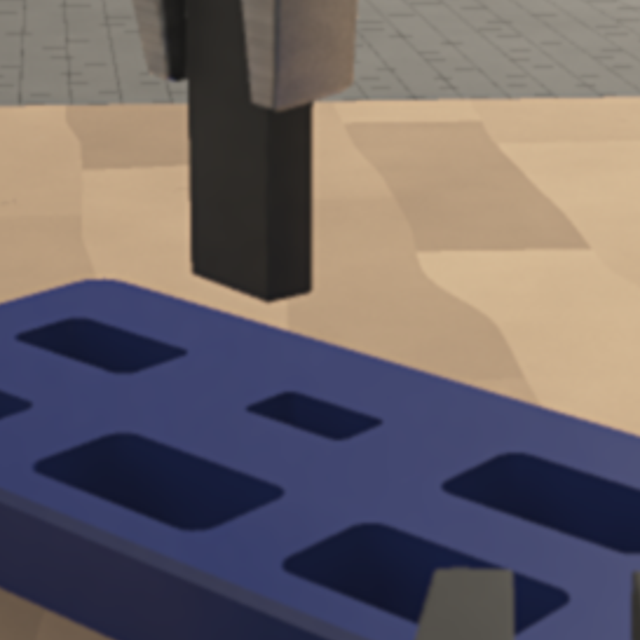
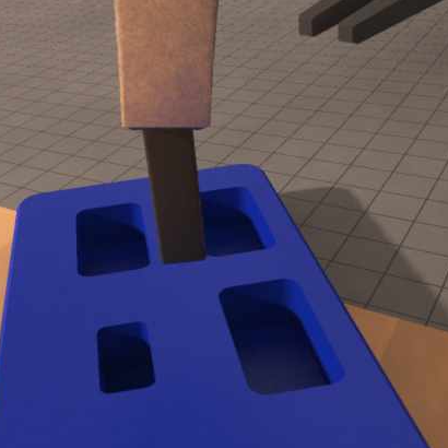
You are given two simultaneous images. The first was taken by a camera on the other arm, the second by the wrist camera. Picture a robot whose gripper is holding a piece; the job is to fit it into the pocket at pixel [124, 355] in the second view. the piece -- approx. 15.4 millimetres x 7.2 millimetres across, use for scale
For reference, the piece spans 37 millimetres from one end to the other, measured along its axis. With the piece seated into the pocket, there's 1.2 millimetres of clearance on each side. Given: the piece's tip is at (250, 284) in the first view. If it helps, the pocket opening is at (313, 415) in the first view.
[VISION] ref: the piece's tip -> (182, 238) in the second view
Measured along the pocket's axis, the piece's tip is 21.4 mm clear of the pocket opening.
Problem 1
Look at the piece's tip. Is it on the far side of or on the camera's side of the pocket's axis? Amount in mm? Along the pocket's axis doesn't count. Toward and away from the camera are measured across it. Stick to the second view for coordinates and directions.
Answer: far side, 2.1 mm

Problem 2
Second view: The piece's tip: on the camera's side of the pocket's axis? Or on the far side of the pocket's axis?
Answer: far side

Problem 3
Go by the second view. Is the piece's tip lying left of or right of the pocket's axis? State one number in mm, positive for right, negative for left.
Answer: +12.7

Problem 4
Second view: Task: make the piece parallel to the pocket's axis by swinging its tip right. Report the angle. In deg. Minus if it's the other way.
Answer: -1

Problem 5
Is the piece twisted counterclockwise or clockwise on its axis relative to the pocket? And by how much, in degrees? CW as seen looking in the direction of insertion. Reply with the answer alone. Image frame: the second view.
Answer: clockwise, 7°

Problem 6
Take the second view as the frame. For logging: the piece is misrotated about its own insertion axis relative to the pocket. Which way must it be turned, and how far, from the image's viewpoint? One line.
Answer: counterclockwise 7 degrees
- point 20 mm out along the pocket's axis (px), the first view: (312, 270)
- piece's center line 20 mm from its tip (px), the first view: (249, 122)
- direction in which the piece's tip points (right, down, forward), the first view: [-0.04, 0.93, 0.36]
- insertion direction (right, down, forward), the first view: [-0.03, 0.93, 0.37]
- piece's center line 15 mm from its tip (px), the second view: (172, 158)
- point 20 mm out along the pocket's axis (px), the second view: (109, 262)
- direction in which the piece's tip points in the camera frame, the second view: [0.12, 0.88, 0.46]
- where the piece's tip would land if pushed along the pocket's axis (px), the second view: (193, 337)
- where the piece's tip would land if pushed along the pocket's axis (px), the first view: (254, 446)

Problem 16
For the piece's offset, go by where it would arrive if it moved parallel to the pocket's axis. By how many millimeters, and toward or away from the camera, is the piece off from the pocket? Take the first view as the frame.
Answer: 10.4 mm toward the camera.
